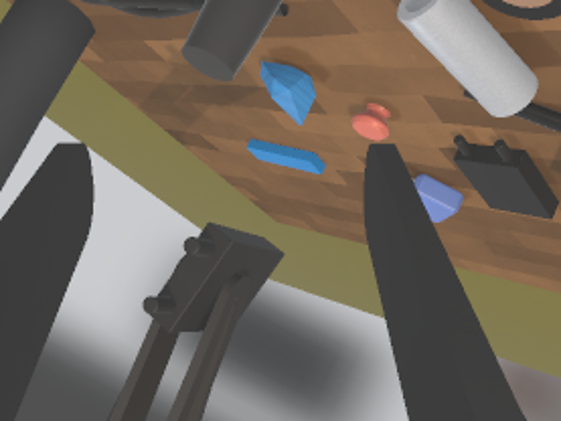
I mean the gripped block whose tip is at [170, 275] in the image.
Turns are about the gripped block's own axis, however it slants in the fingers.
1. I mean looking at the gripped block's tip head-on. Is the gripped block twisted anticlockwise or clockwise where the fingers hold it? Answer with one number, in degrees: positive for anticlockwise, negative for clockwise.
-14
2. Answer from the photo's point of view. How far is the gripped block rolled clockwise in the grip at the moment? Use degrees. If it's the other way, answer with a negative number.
14
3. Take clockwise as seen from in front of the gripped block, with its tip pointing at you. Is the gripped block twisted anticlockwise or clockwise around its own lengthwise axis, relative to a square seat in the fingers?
Clockwise
